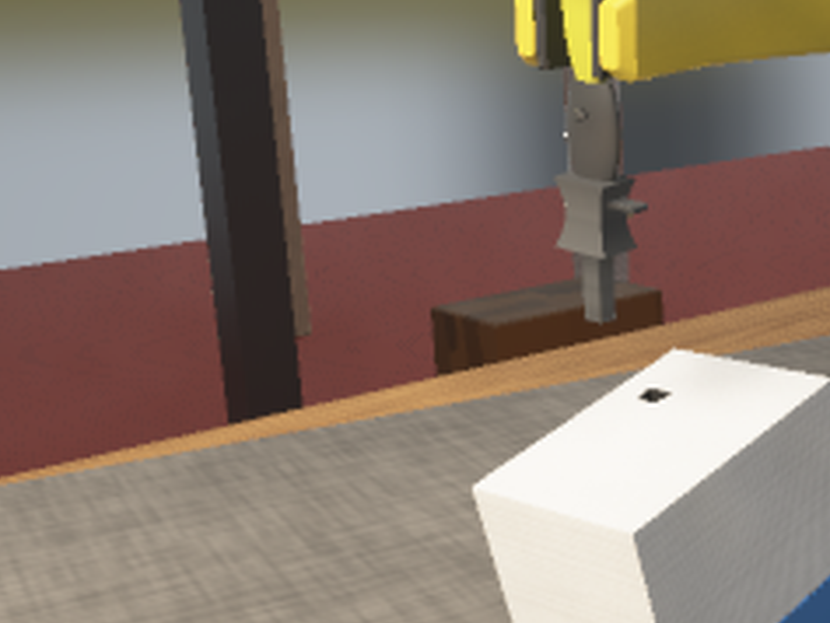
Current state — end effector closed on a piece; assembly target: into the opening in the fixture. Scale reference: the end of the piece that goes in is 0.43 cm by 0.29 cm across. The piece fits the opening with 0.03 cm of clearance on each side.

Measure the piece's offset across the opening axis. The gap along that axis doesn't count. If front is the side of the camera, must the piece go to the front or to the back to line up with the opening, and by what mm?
To the back, 7.7 mm.

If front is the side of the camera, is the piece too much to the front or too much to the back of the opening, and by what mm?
Too much to the front, 7.7 mm.

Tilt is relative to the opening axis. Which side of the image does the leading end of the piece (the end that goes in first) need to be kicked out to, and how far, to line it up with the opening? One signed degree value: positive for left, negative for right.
-11°

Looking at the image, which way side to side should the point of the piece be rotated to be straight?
Right

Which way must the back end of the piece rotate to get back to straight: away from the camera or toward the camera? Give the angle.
Toward the camera, 3°

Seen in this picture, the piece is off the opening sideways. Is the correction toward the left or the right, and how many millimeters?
Toward the right, 5.2 mm
